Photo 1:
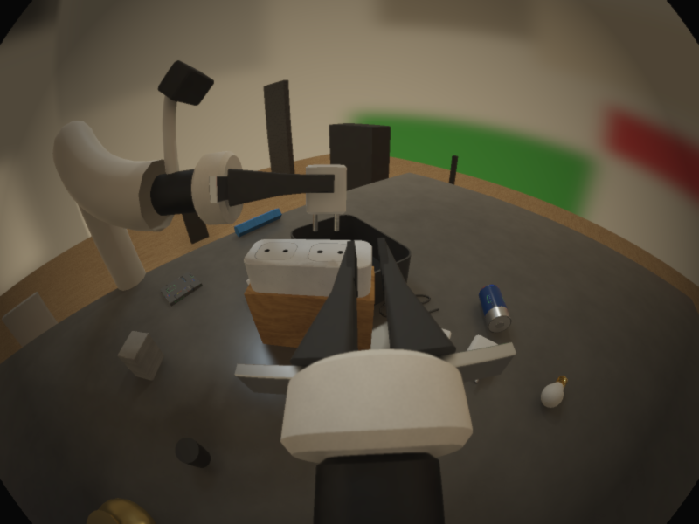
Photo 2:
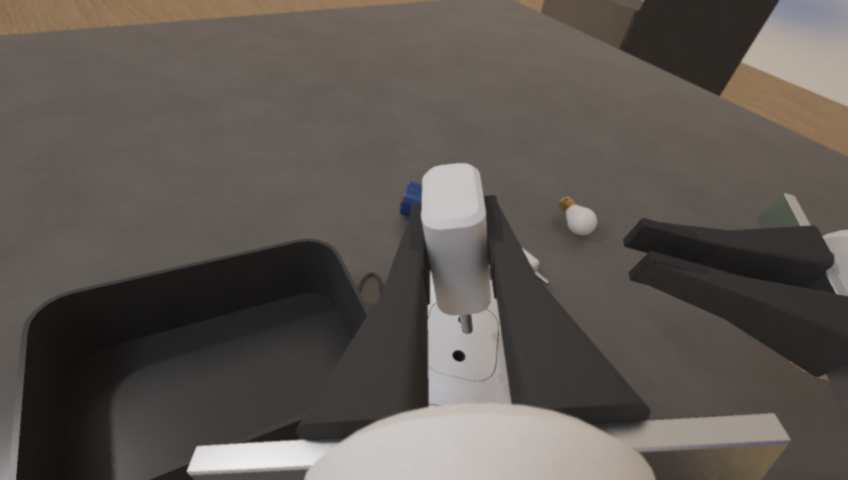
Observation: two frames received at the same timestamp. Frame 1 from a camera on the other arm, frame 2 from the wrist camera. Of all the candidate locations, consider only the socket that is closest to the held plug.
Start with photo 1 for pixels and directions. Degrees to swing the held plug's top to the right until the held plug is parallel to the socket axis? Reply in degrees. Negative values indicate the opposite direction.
-3

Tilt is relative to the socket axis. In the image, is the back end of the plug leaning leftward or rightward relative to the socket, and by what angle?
Rightward, 3°

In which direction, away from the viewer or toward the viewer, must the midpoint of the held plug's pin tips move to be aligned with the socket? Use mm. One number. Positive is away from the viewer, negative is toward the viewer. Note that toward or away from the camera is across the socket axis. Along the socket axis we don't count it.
-2.6

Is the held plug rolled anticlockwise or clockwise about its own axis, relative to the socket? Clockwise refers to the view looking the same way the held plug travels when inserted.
Anticlockwise

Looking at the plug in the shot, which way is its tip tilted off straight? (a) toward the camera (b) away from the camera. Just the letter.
a

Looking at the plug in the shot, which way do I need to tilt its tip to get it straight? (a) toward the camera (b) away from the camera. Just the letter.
b

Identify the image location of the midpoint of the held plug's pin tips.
[326, 231]

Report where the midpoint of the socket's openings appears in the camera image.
[330, 252]

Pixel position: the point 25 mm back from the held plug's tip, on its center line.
[326, 203]

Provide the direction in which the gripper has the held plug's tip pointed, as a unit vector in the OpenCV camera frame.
[-0.02, 0.95, 0.31]

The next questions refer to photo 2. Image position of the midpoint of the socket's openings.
[461, 337]

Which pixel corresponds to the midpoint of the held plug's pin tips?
[465, 311]

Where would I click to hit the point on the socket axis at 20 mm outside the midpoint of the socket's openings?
[471, 308]

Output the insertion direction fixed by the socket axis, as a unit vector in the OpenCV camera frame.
[-0.15, 0.72, 0.68]

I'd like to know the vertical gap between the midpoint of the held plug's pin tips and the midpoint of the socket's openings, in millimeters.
20.7

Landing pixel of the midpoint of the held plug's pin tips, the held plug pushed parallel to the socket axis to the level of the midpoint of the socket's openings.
[455, 341]

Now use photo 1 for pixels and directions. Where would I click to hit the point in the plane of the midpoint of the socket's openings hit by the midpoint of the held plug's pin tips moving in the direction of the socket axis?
[327, 250]
